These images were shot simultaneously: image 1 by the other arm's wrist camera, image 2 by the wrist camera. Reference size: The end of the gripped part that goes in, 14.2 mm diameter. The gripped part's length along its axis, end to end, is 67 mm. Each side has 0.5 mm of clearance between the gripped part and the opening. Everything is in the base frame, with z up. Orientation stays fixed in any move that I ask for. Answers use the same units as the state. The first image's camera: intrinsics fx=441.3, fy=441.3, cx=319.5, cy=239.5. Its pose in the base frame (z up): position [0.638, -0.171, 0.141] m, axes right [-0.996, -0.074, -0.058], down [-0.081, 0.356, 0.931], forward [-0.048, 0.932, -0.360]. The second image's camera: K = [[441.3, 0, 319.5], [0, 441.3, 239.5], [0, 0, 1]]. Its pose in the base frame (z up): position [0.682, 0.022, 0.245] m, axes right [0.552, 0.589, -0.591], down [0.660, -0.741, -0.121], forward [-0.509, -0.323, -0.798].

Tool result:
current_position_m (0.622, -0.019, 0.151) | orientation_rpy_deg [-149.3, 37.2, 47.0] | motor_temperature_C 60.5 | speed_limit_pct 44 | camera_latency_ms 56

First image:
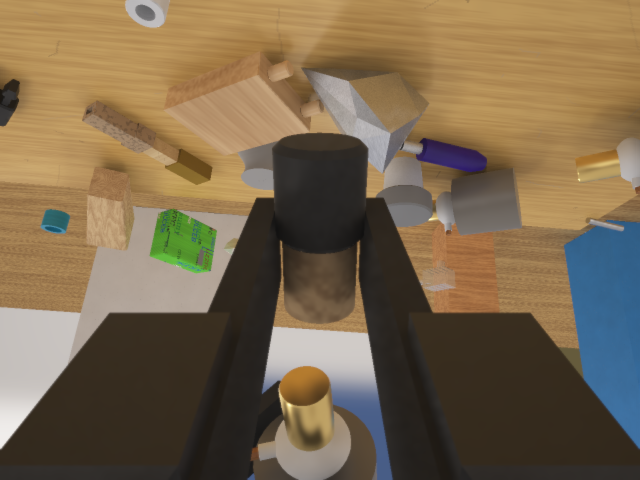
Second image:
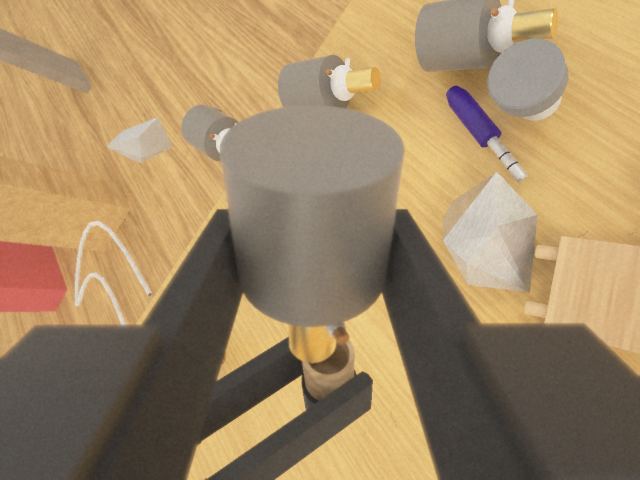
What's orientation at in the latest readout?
[-149.3, 37.2, 47.0]
